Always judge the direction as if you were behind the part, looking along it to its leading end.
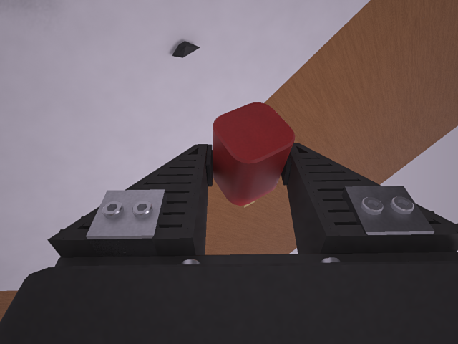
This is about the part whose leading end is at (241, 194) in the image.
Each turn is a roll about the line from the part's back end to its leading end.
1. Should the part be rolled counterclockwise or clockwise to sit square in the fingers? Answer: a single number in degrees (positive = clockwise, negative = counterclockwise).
31.0
